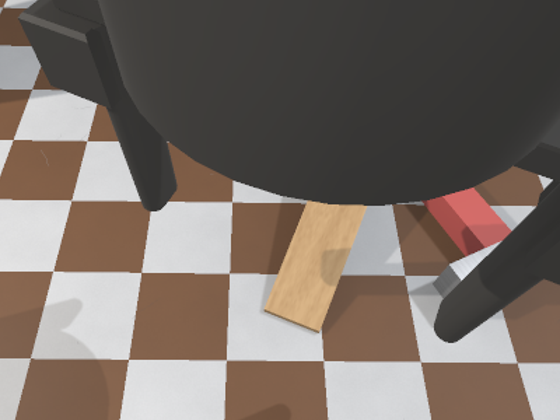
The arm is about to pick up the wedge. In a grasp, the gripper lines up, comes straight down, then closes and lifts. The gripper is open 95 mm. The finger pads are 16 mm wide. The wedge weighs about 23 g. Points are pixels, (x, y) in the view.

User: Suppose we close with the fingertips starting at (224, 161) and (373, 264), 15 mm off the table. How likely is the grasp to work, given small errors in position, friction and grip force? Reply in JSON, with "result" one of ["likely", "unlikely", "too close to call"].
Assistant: {"result": "too close to call"}
